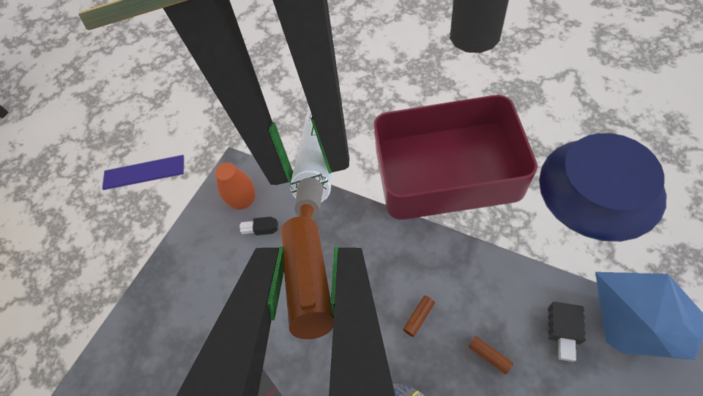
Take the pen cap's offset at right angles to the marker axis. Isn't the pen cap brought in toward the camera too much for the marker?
Yes

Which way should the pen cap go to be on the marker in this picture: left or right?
right

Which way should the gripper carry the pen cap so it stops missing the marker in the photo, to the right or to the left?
It should carry it to the right.

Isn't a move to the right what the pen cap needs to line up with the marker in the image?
Yes

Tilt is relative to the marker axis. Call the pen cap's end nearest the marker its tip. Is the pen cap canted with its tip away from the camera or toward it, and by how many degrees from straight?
Tip toward the camera, 5°

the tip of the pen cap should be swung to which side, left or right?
right
